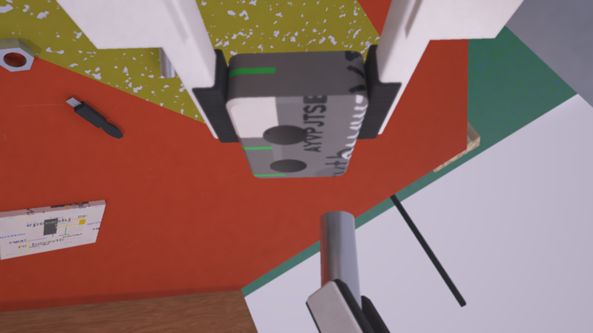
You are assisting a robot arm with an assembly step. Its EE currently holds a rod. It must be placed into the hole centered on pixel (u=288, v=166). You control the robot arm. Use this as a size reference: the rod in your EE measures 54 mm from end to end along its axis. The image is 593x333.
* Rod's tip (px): (336, 218)
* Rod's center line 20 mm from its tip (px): (339, 268)
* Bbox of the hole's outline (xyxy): [269, 159, 306, 172]
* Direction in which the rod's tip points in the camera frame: [0.01, -0.82, 0.57]
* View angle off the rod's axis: 63°
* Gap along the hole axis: 0.0198 m
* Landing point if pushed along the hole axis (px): (333, 172)
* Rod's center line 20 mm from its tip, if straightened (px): (339, 271)

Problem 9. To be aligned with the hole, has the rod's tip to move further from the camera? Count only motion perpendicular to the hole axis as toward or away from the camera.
No

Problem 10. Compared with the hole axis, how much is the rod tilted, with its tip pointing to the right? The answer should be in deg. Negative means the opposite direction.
1

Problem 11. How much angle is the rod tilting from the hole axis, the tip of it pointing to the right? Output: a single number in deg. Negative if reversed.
1

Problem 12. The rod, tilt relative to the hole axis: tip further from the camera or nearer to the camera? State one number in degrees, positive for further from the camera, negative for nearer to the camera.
14

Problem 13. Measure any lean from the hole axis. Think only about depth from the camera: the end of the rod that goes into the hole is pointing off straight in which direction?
Away from the camera
